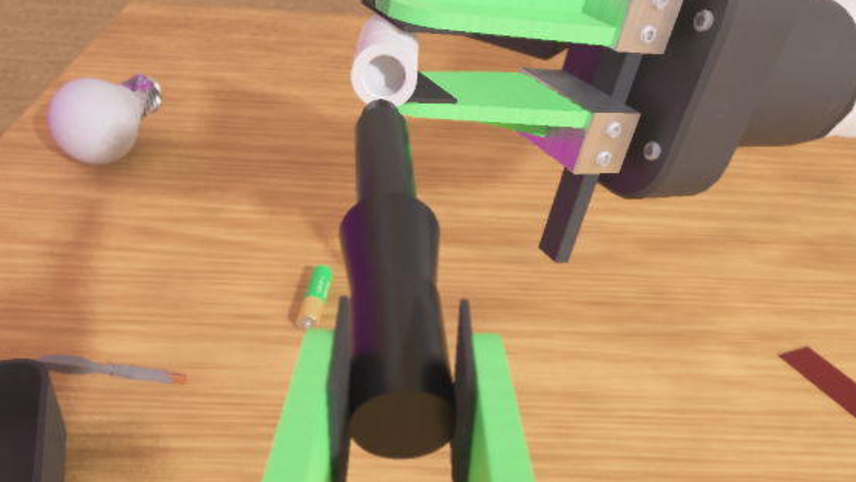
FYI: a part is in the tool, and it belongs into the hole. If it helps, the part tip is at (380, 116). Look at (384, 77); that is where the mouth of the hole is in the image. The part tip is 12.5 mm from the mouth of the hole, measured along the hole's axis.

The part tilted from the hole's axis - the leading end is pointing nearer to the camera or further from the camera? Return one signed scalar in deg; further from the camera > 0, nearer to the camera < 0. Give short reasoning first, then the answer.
If it were straight, the part would be seen about 23° from end-on
It's seen about 28° from end-on
Its tail end leans 28 - 23 = 5° further from the camera, so its leading end points nearer to the camera
Answer: -5

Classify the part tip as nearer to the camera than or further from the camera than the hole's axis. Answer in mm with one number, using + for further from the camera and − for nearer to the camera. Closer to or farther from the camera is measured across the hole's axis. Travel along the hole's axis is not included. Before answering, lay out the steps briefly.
Leading end at (380, 116), hole at (384, 77)
Gap along the axis ≈ 12.5 mm
Pushed straight in, it lands at (383, 93)
Its miss has a component of 16.0 px further from the camera
Scale that way ≈ 4.57 px/mm
Offset = 16.0 / 4.57 = 3.5 mm
Answer: 3.5

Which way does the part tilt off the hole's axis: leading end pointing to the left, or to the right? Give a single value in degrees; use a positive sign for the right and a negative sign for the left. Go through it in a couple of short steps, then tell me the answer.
Leading end at (380, 116)
50 mm back along its center line: (392, 272)
If it were straight, that would be at (363, 248)
The difference has a component of 32.0 px to the right
At about 6.52 px/mm, that's 32.0 / 6.52 = 4.9 mm
Its tail end leans asin(4.9 / 50) = 6° that way, so its leading end points to the left
Answer: -6
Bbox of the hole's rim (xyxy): [363, 56, 404, 97]
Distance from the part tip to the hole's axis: 3.5 mm
